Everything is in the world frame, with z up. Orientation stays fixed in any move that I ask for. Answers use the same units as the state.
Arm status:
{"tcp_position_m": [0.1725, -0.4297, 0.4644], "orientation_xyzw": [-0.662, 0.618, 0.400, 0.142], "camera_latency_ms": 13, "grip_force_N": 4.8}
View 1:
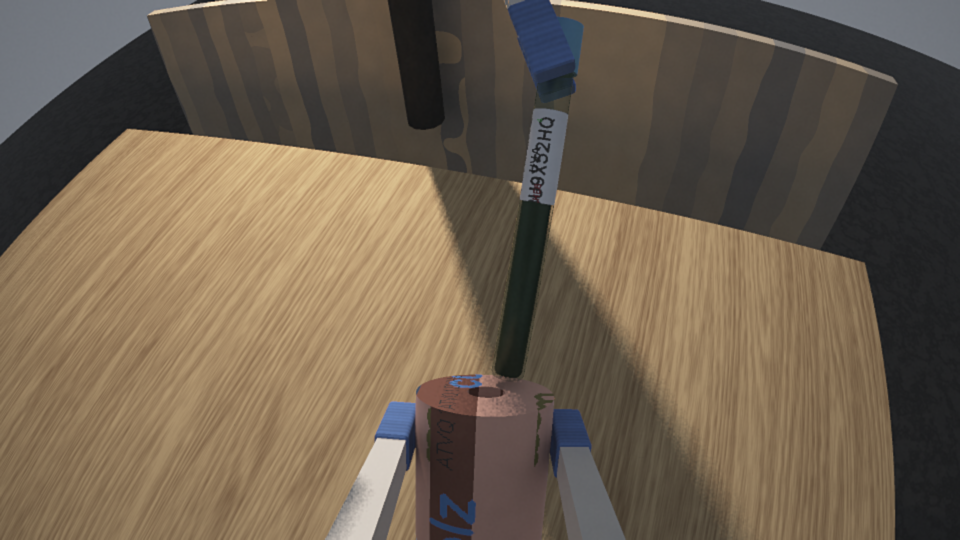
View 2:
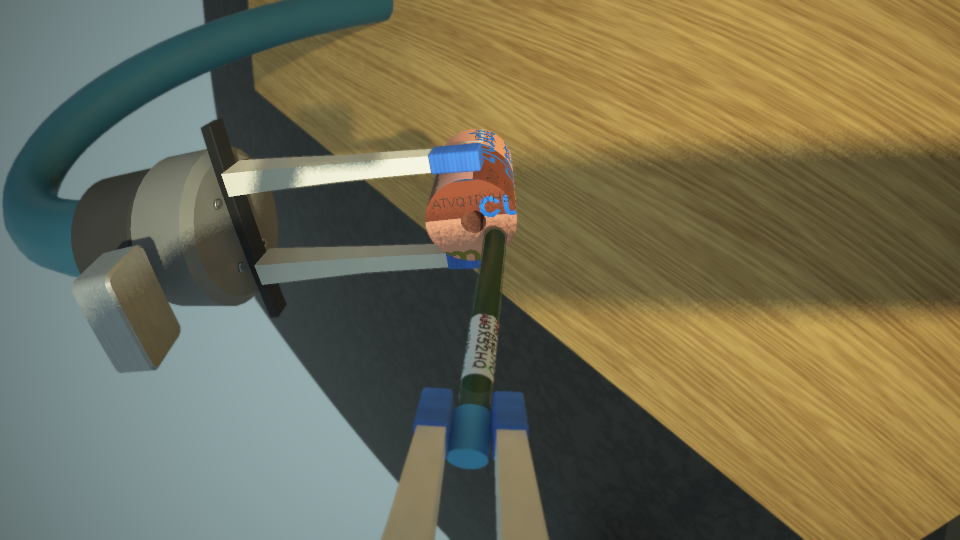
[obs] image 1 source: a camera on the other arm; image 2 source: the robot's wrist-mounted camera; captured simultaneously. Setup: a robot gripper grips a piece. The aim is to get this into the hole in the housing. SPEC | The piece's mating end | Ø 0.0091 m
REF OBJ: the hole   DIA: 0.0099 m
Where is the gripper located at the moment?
[0.1725, -0.4297, 0.4644]
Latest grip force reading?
4.8 N
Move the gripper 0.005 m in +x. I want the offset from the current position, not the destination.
[0.0050, 0.0000, 0.0000]
